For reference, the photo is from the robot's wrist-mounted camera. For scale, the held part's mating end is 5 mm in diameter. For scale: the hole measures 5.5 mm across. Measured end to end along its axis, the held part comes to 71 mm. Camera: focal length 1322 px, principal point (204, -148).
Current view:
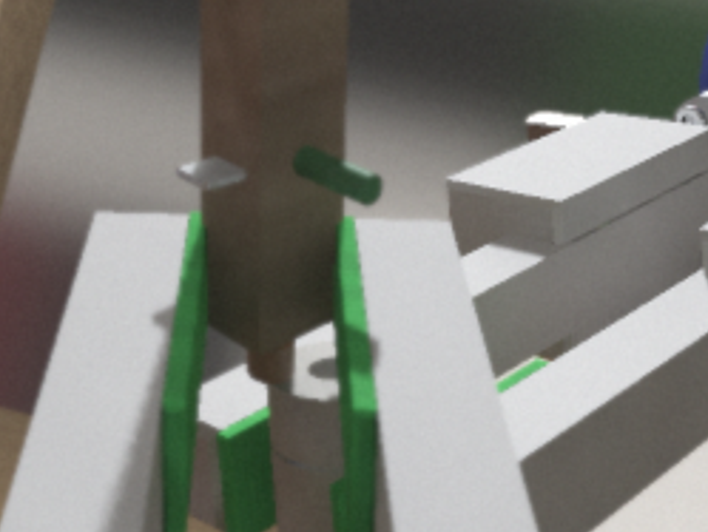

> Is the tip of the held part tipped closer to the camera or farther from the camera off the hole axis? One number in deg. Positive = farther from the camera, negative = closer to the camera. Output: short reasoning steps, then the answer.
If it were straight, the held part would be seen about 67° from end-on
It's seen about 58° from end-on
Its back end leans 67 - 58 = 9° closer to the camera, so its tip points farther from the camera
=> +9
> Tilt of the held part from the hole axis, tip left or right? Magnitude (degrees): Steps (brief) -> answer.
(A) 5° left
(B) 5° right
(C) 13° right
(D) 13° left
Tip at (270, 371)
30 mm back along its center line: (273, 85)
If it were straight, that would be at (247, 73)
The difference has a component of 25.8 px right
At about 10.22 px/mm, that's 25.8 / 10.22 = 2.5 mm
Its back end leans asin(2.5 / 30) = 5° that way, so its tip points left
=> A
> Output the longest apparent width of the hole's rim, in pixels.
54 px
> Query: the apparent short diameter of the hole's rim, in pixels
23 px
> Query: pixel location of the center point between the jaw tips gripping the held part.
(271, 265)
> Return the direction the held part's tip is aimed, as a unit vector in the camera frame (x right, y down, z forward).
[0.00, 0.98, 0.18]
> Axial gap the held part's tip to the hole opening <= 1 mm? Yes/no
Yes
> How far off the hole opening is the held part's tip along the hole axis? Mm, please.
0.6 mm
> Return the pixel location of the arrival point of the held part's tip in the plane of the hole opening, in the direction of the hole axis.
(271, 376)
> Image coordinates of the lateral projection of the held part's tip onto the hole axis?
(334, 363)
